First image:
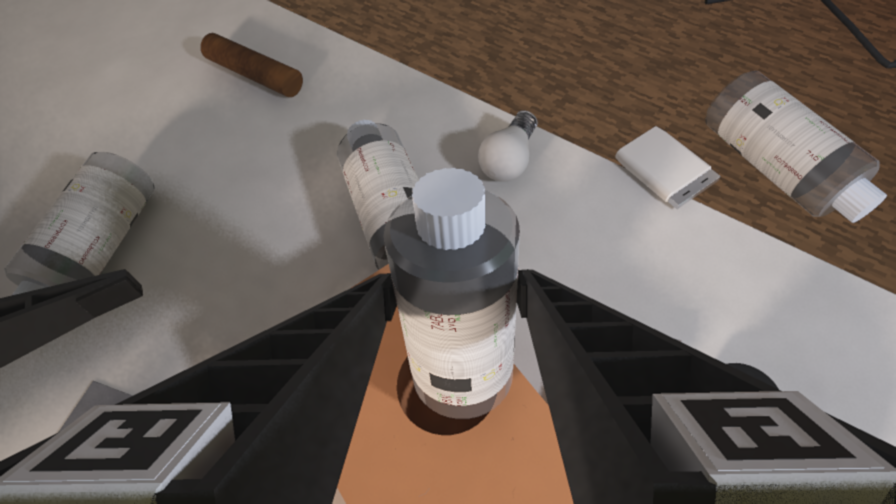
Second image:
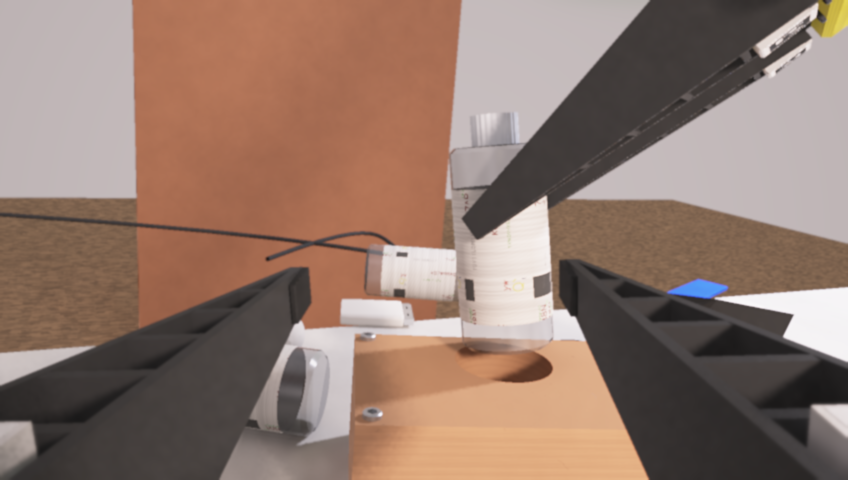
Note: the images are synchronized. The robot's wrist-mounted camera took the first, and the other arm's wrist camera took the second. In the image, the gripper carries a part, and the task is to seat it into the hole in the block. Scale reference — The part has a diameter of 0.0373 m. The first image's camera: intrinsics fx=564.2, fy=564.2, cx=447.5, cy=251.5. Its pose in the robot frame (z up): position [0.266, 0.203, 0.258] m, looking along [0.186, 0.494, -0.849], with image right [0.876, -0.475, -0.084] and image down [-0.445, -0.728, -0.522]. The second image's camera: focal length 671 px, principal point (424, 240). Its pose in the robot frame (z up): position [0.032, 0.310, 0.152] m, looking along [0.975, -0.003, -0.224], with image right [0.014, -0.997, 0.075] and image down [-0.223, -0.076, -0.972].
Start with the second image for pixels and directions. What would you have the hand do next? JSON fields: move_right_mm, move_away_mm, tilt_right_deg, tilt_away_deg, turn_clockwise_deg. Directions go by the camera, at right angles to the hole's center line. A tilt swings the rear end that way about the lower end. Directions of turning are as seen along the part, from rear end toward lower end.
{"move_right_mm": -0.9, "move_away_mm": -6.6, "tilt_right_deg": 10, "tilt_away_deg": -5, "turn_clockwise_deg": 0}
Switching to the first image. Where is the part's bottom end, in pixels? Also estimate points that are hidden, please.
(462, 374)
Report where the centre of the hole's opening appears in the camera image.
(447, 383)
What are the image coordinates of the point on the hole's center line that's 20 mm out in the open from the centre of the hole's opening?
(442, 365)
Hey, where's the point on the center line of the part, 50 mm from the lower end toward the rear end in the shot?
(456, 292)
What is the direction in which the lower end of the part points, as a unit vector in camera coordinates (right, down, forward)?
[0.06, 0.67, 0.74]
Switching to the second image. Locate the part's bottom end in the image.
(507, 343)
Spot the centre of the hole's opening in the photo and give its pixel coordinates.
(503, 361)
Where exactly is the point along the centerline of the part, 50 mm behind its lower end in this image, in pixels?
(500, 221)
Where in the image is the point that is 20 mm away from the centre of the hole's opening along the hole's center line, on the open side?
(508, 314)
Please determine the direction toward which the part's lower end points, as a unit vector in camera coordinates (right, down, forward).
[0.08, 0.99, 0.12]
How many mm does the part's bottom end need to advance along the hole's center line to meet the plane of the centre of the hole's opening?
5.5 mm
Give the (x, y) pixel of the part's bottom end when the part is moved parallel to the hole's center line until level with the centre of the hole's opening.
(506, 355)
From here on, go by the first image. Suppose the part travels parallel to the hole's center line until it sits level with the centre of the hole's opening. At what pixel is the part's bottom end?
(463, 379)
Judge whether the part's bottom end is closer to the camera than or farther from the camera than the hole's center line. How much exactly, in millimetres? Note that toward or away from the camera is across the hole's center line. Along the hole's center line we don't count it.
0.0 mm
